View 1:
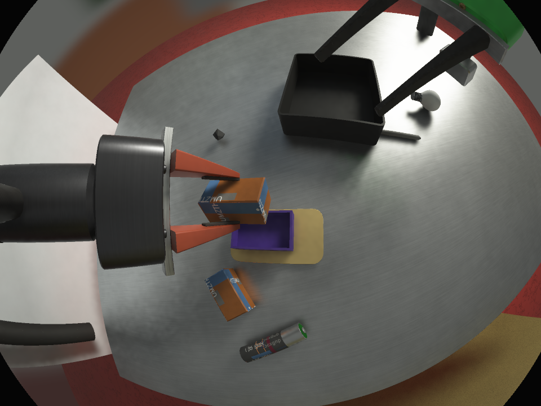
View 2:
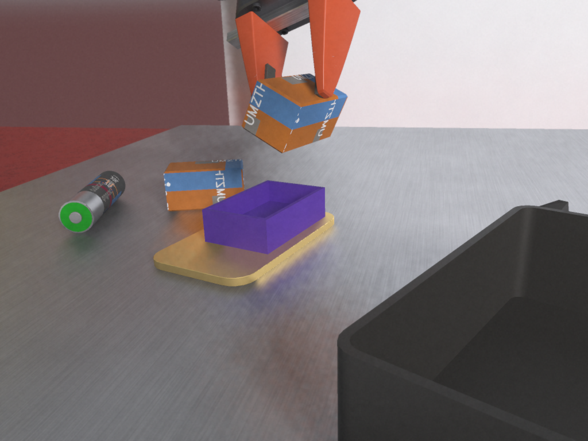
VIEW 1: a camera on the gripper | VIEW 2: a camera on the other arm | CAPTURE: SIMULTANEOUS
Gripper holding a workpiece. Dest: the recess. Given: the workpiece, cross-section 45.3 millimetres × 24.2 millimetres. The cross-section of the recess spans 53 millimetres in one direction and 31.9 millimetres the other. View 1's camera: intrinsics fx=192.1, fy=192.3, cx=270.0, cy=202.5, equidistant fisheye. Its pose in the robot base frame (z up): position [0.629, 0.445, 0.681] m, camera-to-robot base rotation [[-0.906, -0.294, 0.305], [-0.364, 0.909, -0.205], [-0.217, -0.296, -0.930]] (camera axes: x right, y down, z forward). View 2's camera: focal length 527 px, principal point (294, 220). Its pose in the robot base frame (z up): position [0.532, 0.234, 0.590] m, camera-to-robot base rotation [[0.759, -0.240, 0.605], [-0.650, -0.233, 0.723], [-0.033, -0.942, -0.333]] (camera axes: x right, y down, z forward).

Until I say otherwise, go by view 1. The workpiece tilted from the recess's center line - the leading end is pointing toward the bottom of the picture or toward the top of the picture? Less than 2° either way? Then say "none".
Down

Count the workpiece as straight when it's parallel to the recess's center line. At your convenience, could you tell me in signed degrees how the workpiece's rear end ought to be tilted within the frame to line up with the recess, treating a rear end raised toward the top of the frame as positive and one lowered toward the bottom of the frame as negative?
-25.7°

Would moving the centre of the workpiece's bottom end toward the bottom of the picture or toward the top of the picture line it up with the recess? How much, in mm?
9 mm down

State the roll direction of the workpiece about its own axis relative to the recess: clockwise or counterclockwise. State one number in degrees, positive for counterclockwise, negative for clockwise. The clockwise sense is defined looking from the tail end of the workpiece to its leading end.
-1.3
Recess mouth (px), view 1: (260, 229)
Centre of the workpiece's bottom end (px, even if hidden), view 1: (240, 212)
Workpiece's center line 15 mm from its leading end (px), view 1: (234, 198)
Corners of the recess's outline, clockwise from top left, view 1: (235, 213), (290, 212), (289, 248), (232, 246)
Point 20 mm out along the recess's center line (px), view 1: (254, 225)
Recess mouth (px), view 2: (266, 197)
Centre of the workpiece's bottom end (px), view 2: (287, 133)
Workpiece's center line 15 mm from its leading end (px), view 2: (298, 105)
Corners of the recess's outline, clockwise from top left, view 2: (207, 208), (268, 181), (319, 187), (264, 218)
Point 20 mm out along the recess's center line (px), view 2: (264, 158)
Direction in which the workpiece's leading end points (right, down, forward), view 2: [-0.35, 0.79, 0.50]
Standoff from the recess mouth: 31 mm
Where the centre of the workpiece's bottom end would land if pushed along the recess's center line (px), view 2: (290, 195)
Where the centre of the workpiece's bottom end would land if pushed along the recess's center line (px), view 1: (252, 220)

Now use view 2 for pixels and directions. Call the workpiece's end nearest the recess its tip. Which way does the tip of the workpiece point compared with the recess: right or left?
Left

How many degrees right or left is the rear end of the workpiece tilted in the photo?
21.7° right.

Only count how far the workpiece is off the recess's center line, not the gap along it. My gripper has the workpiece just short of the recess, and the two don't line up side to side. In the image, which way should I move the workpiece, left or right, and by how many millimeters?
Left, 12 mm
